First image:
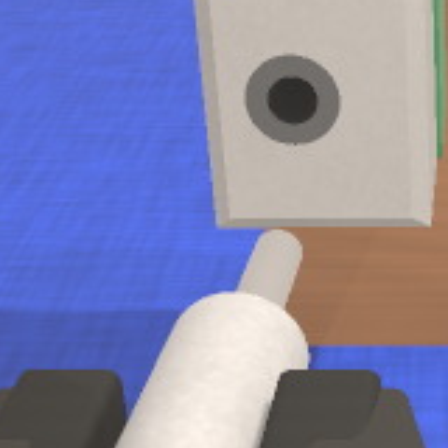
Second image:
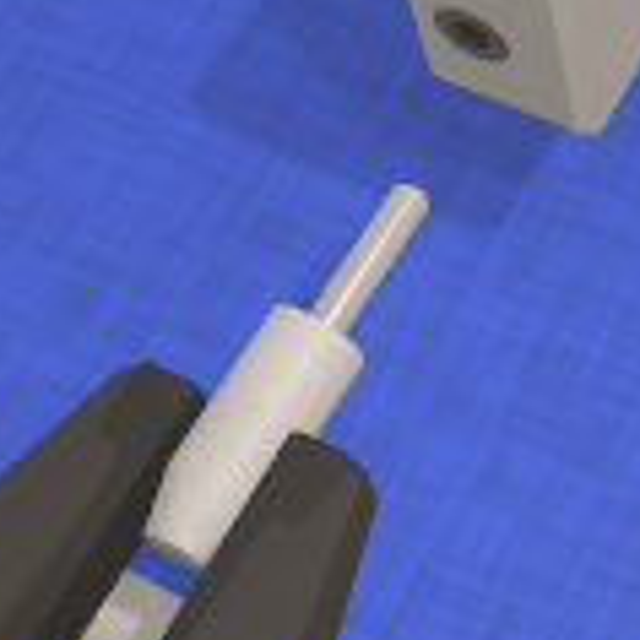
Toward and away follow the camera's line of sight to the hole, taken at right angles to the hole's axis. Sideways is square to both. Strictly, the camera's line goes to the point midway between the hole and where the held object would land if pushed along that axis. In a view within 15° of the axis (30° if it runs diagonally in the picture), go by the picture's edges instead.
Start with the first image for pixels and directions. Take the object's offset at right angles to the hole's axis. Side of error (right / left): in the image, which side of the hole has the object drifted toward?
Right
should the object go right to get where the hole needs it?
no
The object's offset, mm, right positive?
3.1 mm
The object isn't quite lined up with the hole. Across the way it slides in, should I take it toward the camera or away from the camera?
toward
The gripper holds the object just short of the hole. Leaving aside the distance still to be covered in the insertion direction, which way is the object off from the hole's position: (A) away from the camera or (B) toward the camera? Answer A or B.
A
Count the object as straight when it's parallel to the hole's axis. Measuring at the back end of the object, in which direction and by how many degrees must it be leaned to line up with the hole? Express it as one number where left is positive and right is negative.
-2°
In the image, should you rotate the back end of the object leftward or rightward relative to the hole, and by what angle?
Rightward, 2°
